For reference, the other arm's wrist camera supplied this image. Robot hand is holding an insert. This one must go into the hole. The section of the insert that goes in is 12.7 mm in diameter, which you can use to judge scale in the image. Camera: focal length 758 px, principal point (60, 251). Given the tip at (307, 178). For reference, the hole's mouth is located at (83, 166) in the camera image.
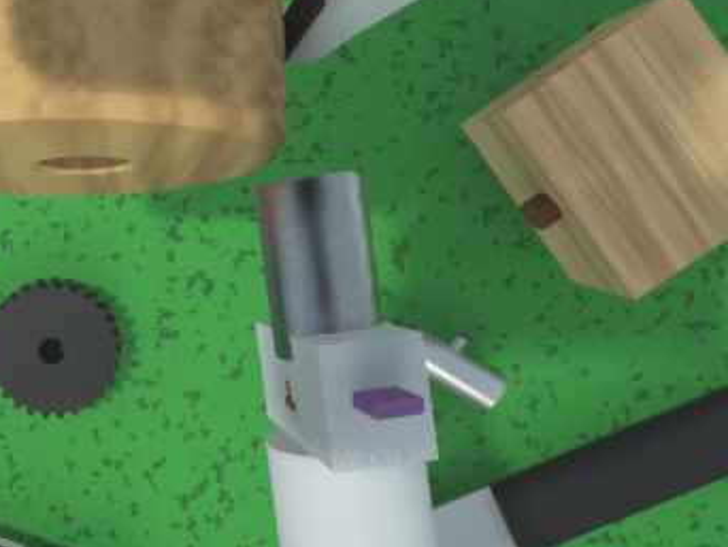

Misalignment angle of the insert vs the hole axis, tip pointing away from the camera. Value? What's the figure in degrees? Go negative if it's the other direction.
-5
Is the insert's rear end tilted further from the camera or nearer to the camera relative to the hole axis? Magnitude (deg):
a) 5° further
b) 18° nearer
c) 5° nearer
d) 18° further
a
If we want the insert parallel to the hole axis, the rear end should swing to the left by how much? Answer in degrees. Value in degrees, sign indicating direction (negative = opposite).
7
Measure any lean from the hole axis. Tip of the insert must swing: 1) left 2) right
2
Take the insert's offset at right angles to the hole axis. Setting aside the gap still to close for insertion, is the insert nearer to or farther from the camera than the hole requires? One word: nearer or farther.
nearer
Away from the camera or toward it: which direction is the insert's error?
Toward the camera.
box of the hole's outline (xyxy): [37, 157, 129, 174]
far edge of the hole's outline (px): (89, 173)
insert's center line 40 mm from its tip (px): (351, 510)
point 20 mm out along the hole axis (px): (84, 306)
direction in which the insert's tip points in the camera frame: [-0.13, -0.99, 0.00]
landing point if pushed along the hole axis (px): (306, 139)
